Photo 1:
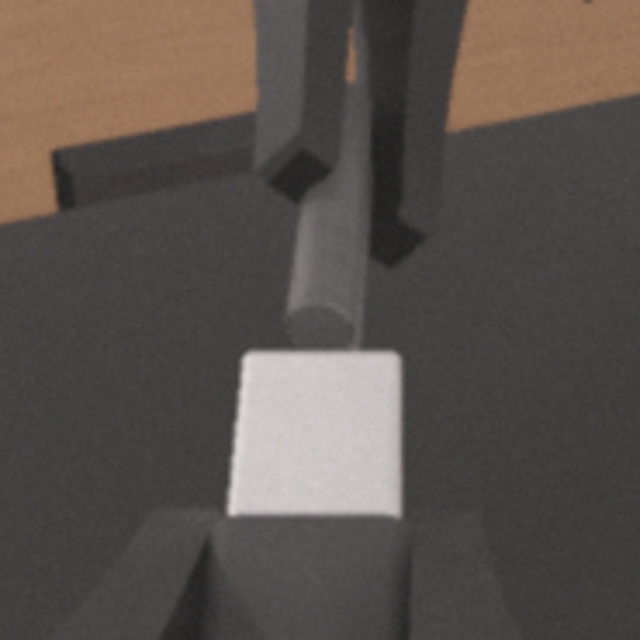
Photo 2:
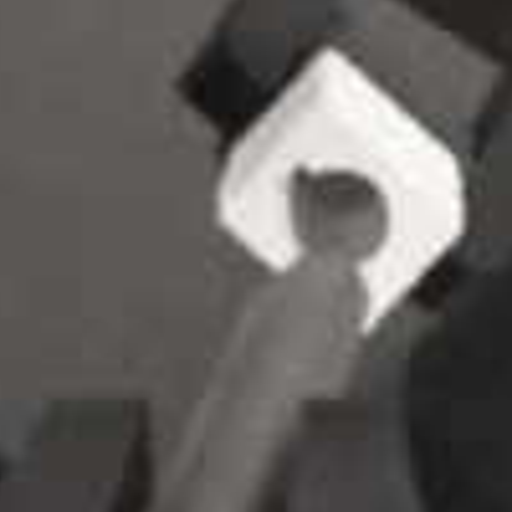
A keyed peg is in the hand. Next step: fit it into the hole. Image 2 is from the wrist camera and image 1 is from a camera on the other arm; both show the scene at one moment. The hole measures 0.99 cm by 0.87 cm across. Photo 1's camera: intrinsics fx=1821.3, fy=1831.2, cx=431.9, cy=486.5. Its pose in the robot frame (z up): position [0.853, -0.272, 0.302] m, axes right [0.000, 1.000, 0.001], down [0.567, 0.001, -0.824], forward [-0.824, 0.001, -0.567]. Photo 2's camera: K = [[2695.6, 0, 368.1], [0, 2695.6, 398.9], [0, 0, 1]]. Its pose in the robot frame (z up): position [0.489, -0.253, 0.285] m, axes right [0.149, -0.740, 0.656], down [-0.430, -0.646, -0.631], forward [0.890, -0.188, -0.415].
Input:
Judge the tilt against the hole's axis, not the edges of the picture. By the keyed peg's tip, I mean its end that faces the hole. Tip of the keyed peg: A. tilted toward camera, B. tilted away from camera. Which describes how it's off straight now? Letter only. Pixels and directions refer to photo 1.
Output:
A
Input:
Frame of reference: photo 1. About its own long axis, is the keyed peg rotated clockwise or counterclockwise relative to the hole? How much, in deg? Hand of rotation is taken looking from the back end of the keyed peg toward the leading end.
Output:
counterclockwise, 43°
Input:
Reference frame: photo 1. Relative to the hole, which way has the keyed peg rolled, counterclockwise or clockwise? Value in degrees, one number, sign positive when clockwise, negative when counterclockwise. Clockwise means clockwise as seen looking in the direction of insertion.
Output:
-43
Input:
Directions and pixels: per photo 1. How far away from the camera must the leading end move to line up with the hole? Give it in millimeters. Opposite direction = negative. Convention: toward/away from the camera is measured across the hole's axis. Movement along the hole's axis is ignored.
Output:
-3
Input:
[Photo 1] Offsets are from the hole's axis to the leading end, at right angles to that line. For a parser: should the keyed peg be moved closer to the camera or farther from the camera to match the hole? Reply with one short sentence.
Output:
It should be moved closer to the camera.
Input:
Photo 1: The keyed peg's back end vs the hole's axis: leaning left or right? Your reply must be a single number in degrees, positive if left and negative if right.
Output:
-1
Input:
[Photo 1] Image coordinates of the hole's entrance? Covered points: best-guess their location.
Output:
[324, 398]
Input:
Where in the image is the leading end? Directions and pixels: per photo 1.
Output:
[319, 332]
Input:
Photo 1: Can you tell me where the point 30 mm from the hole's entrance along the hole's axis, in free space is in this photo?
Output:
[335, 219]
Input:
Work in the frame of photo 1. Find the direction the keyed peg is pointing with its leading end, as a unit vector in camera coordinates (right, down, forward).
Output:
[-0.01, 0.59, -0.81]
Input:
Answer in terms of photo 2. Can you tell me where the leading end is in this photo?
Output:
[322, 298]
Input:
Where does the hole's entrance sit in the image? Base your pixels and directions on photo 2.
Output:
[338, 219]
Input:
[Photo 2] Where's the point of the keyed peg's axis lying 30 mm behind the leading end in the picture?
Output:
[253, 466]
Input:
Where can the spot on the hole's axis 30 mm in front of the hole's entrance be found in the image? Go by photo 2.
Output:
[329, 316]
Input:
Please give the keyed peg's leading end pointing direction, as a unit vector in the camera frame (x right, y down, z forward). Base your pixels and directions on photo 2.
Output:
[0.14, -0.41, 0.90]
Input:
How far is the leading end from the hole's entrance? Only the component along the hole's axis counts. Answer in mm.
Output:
14 mm
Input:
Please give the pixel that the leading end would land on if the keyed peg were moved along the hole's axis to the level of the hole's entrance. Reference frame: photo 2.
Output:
[326, 255]
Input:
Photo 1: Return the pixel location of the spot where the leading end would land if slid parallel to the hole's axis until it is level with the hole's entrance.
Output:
[313, 418]
